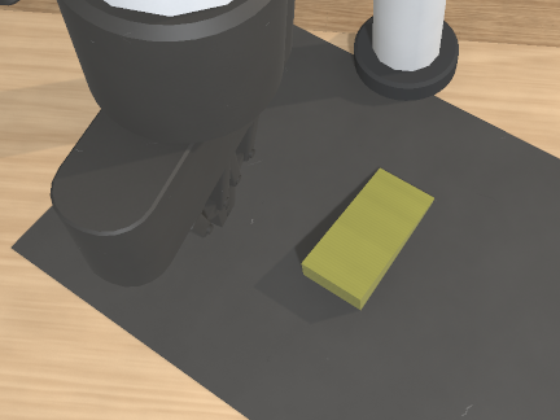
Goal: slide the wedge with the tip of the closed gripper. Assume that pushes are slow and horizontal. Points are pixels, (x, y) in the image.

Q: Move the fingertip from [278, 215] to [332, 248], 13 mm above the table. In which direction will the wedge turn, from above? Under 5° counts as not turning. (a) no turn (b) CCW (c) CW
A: b

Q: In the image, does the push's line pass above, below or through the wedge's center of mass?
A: Below it

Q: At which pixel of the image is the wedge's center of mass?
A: [361, 245]
